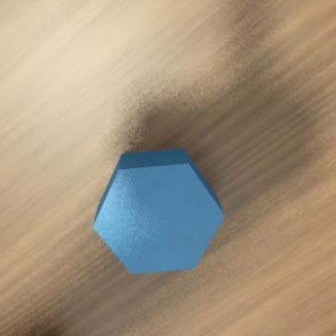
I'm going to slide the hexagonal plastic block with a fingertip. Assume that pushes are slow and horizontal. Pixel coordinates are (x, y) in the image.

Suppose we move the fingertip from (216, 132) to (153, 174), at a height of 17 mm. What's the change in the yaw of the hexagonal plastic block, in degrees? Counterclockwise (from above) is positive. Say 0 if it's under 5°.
21
